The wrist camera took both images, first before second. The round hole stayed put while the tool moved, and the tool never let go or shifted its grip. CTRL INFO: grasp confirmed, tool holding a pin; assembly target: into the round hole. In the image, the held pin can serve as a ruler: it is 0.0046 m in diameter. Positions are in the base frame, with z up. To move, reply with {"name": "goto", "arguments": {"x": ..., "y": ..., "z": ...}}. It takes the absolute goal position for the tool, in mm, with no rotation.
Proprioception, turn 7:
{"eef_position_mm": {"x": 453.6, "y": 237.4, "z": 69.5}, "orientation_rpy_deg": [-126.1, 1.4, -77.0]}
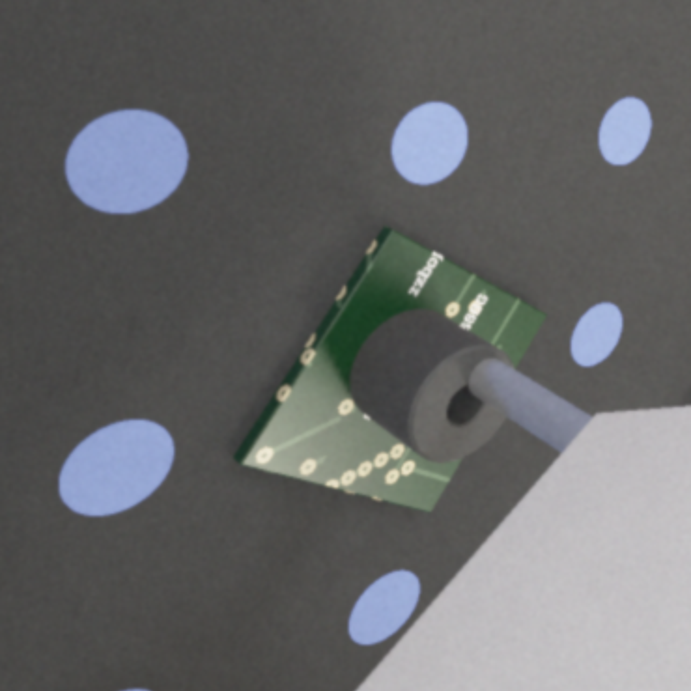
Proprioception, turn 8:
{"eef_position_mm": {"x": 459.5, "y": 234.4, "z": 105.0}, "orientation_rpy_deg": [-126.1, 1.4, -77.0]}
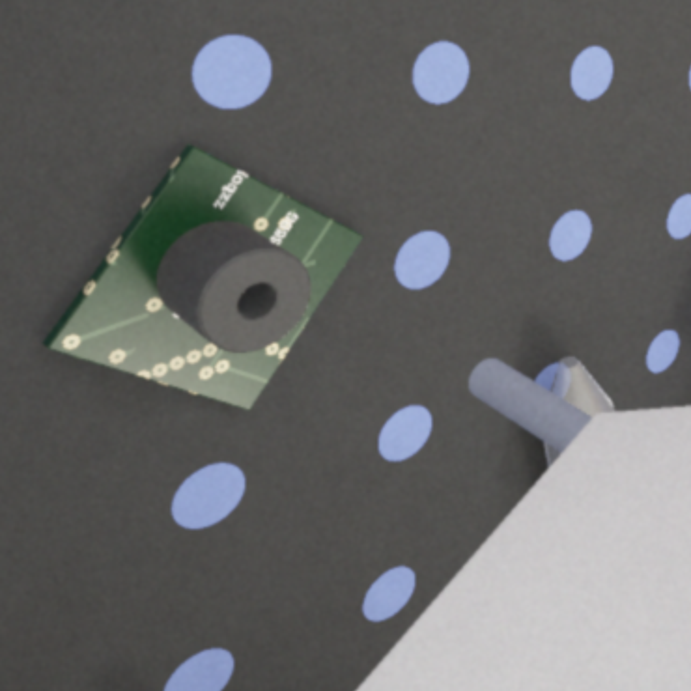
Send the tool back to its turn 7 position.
{"name": "goto", "arguments": {"x": 453.6, "y": 237.4, "z": 69.5}}
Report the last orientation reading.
[-126.1, 1.4, -77.0]
